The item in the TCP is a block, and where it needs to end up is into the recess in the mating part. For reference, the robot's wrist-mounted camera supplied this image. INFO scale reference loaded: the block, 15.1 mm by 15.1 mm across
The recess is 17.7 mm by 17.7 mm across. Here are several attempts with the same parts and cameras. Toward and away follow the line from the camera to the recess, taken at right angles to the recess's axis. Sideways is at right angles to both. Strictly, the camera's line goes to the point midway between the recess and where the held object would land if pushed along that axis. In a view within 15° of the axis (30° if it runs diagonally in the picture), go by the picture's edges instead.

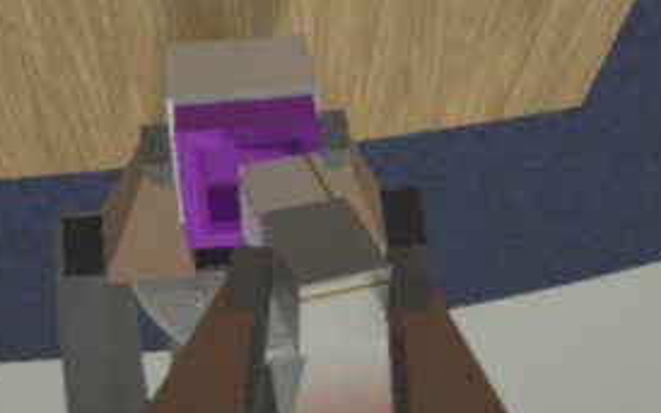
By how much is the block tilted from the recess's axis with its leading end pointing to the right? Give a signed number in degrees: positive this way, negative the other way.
-11
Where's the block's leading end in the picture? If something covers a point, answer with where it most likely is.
(278, 191)

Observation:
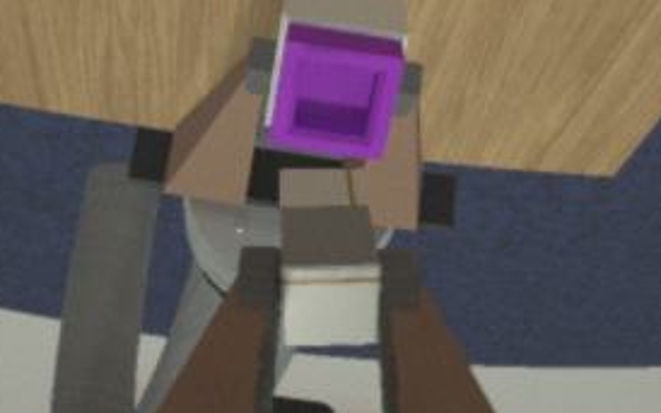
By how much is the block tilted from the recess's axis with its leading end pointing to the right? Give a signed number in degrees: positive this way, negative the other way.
-3
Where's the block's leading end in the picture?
(320, 203)

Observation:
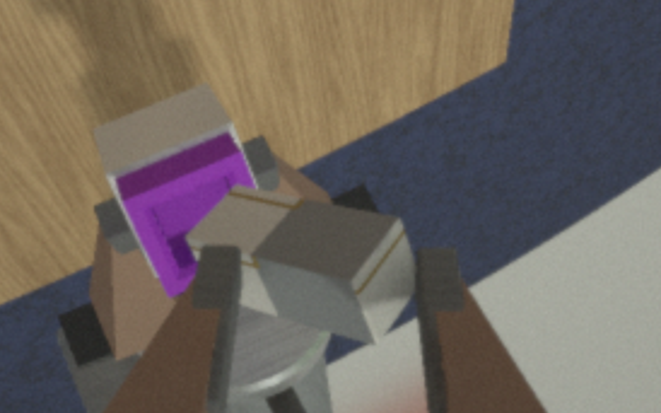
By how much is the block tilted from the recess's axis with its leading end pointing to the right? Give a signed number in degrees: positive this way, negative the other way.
-34
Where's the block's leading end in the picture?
(223, 240)

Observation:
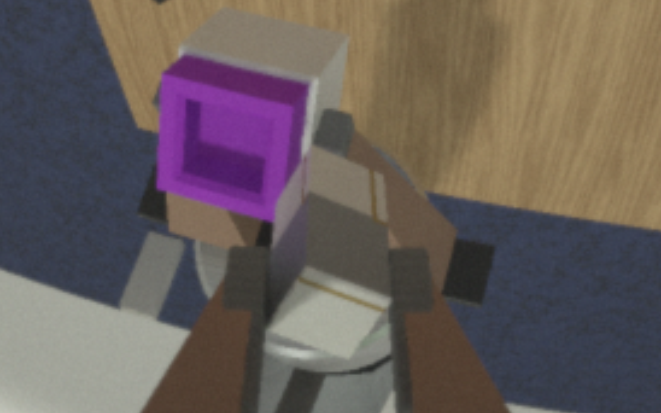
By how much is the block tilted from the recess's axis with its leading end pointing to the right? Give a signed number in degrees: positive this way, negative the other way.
-15
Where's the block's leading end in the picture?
(329, 188)

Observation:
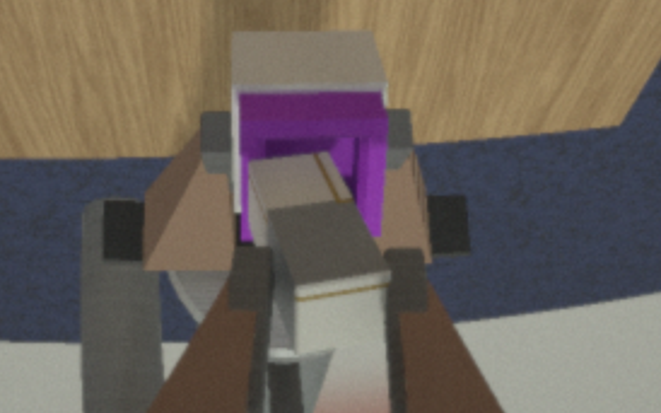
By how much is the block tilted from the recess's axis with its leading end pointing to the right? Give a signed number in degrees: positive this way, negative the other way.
-11
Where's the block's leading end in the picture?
(287, 188)

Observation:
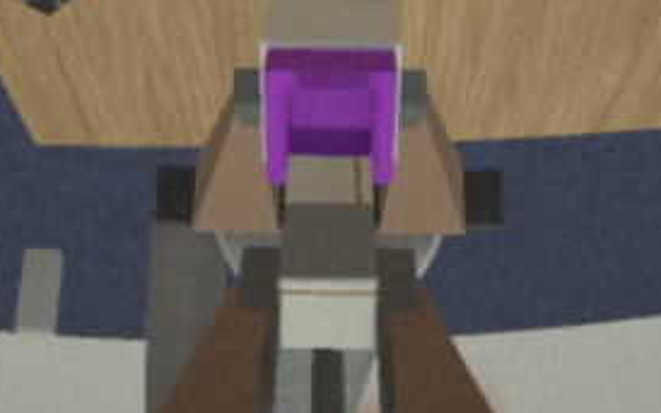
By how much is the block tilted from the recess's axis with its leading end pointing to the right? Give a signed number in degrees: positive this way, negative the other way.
0
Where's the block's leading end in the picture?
(329, 188)

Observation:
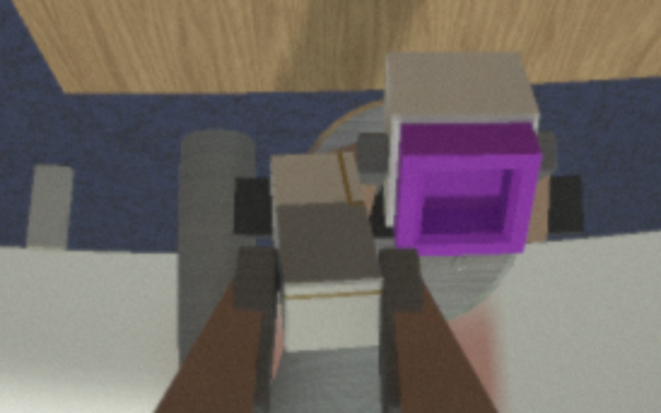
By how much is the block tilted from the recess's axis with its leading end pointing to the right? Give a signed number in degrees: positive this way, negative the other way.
-7
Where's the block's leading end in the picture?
(311, 185)

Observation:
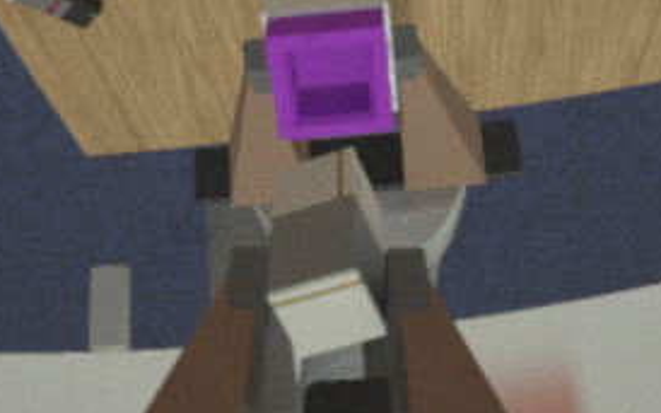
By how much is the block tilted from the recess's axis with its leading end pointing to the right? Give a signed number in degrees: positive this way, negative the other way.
0
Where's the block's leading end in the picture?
(329, 188)
